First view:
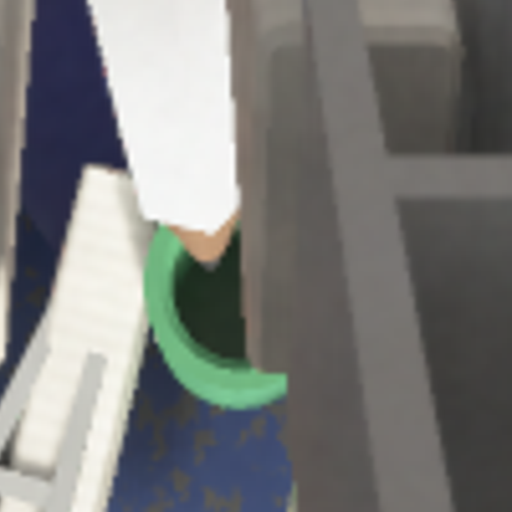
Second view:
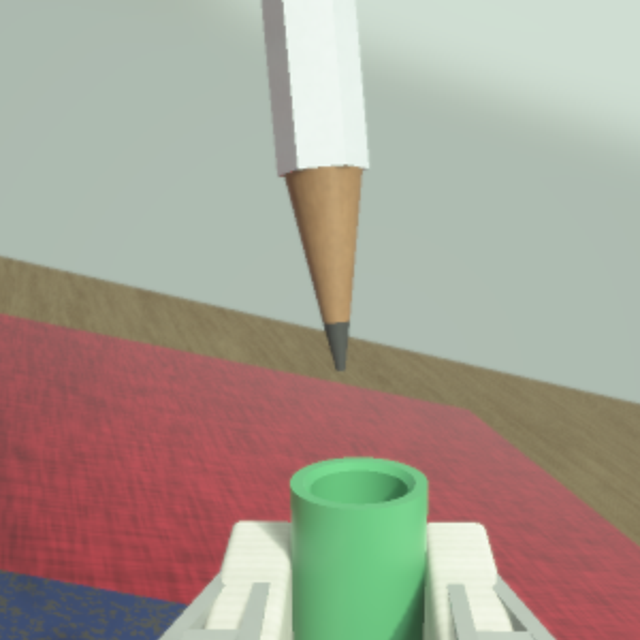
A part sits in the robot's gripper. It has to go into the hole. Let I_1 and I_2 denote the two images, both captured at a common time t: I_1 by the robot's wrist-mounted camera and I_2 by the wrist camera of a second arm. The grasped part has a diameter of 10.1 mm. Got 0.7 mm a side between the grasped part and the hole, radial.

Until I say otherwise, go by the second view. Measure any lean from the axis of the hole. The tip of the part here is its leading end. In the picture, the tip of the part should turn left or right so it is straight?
left

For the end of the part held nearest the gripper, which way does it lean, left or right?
left

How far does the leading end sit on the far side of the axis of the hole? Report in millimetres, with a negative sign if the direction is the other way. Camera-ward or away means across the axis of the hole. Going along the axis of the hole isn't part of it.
-0.4

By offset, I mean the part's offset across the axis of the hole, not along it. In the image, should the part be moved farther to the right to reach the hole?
Yes

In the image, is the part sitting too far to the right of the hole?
No

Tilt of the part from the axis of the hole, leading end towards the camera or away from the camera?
towards

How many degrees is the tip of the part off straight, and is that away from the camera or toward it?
10°, toward the camera
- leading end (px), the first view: [211, 263]
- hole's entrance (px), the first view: [239, 283]
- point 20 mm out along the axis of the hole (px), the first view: [239, 254]
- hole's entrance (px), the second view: [359, 481]
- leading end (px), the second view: [340, 370]
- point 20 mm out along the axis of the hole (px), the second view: [360, 313]
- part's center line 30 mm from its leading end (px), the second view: [316, 96]
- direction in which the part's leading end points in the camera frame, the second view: [0.08, 0.99, 0.11]
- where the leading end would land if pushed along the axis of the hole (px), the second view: [340, 482]
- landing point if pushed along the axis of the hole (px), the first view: [213, 282]

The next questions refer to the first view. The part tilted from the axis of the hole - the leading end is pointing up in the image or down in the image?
down
